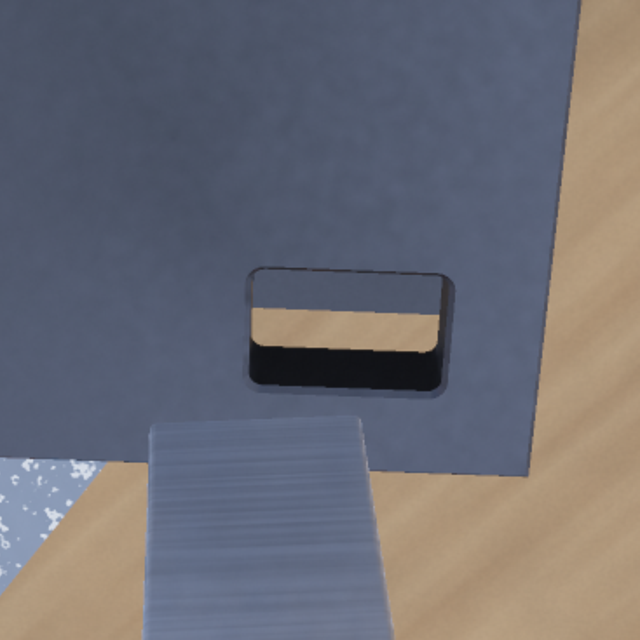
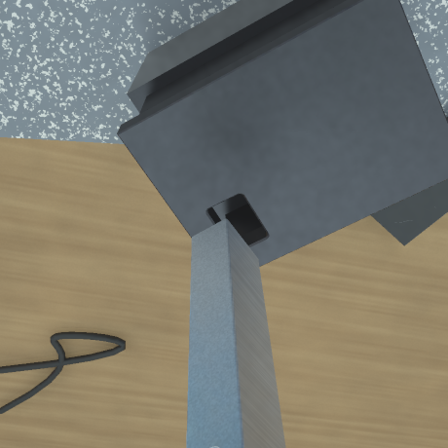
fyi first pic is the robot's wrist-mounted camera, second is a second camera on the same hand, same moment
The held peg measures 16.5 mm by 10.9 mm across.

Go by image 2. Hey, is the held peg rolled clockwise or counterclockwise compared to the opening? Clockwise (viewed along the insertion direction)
counterclockwise
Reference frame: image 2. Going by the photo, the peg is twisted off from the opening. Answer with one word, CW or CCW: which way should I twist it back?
CW
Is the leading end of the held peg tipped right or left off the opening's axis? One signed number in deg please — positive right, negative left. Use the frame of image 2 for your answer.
-2
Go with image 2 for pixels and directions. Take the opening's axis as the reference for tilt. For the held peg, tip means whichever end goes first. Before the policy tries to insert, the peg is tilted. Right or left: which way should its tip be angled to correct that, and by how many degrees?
Right, 2 degrees
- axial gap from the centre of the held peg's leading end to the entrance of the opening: 21.7 mm
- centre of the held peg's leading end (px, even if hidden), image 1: (256, 473)
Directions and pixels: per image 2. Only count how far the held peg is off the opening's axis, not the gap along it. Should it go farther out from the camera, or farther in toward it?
Farther out from the camera, 6.5 mm.
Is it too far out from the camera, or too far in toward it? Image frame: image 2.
Too far in toward the camera, 6.5 mm.
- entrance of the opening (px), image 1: (347, 334)
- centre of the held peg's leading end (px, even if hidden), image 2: (225, 247)
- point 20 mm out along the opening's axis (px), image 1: (350, 461)
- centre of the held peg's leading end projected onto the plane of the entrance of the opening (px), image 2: (225, 206)
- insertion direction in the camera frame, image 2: [-0.04, -0.44, 0.90]
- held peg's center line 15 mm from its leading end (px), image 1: (263, 595)
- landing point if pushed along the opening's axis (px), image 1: (265, 333)
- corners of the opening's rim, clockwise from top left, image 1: (251, 271), (450, 279), (440, 394), (248, 387)
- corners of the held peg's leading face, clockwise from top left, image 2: (193, 236), (225, 219), (256, 258), (225, 274)
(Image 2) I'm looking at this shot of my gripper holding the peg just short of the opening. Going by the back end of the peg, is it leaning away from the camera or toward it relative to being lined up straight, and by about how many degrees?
Away from the camera, 4°
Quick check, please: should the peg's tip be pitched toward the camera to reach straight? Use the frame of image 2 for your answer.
No
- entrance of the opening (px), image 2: (237, 224)
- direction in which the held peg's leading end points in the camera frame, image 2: [-0.07, -0.49, 0.87]
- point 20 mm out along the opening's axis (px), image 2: (239, 263)
